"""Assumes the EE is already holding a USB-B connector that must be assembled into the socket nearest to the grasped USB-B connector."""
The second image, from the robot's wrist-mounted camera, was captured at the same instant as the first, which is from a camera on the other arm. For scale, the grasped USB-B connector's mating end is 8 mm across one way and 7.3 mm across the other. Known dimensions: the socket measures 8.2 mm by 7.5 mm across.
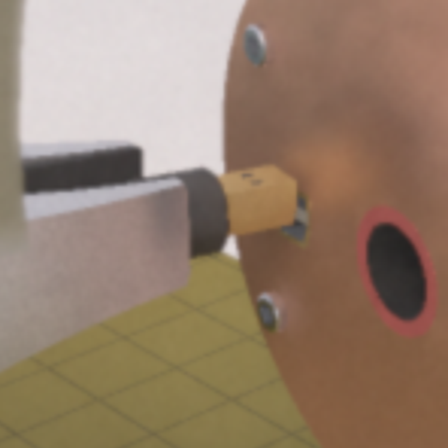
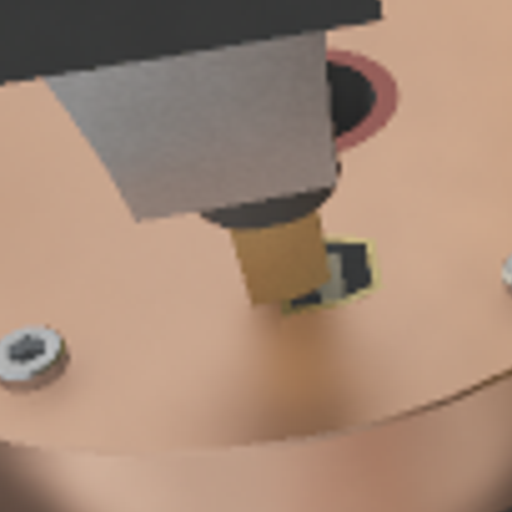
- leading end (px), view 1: [286, 195]
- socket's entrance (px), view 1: [292, 214]
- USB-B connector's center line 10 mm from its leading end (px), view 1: [225, 207]
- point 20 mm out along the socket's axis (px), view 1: [179, 249]
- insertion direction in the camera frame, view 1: [0.78, -0.21, 0.59]
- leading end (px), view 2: [288, 266]
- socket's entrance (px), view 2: [329, 271]
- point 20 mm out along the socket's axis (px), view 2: [301, 99]
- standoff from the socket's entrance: 1.1 mm
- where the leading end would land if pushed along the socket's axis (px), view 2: [289, 275]
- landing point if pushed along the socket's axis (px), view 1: [292, 193]

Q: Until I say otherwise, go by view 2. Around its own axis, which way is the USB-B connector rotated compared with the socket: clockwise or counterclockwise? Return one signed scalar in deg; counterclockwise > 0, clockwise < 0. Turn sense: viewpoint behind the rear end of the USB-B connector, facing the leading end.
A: 1

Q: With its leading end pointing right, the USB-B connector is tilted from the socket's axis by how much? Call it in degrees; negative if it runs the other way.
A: 2

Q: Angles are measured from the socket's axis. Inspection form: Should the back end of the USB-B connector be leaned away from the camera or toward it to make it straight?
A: The back end should be leaned 8° away from the camera.

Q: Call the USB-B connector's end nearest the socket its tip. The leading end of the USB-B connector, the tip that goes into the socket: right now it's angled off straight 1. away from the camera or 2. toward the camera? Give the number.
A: 1

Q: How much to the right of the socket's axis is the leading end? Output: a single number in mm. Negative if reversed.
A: -3.5

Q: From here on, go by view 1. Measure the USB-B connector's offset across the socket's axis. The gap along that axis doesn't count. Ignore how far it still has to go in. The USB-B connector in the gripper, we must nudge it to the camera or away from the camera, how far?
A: Away from the camera, 1.9 mm.

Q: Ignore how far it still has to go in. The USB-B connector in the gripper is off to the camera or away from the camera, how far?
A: To the camera, 1.9 mm.
